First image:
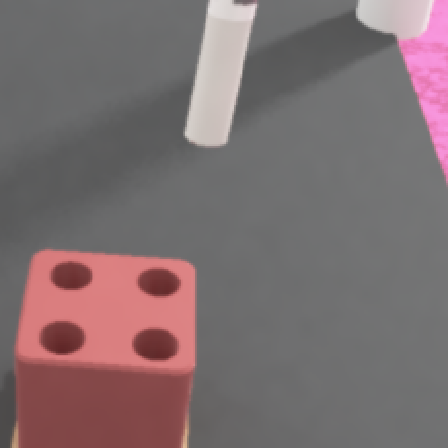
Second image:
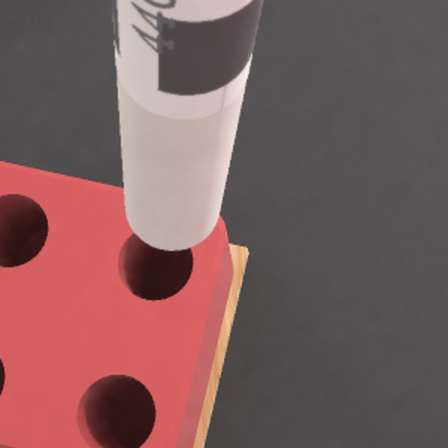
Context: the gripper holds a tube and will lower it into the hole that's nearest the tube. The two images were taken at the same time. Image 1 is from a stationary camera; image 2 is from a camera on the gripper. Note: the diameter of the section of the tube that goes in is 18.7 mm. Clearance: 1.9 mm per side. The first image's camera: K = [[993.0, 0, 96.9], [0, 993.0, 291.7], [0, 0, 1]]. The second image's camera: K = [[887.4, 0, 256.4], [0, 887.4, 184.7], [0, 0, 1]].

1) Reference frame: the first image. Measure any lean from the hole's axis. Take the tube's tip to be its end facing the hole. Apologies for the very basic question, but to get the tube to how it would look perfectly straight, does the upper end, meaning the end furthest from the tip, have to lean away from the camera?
No
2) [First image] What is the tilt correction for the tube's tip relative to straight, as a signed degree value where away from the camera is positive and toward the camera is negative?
+10.1°
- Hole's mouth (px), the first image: (158, 282)
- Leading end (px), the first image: (205, 139)
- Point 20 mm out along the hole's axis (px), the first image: (161, 251)
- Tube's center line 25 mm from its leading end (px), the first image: (216, 86)
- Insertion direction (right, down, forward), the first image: [-0.03, 0.74, 0.67]
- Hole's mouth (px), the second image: (155, 262)
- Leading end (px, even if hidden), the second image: (172, 207)
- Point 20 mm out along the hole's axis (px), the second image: (146, 250)
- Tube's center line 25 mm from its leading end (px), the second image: (176, 154)
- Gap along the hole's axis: 87.4 mm
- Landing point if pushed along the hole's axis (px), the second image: (202, 275)
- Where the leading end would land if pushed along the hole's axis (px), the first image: (187, 285)
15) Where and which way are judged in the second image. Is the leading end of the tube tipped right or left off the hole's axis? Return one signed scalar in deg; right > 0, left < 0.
-6.9
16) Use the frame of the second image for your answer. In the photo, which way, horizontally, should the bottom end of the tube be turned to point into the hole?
Right
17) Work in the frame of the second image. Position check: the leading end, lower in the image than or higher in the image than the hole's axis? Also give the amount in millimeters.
3.8 mm lower
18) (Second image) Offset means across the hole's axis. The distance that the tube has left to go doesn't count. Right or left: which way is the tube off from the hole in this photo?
It's off to the right.
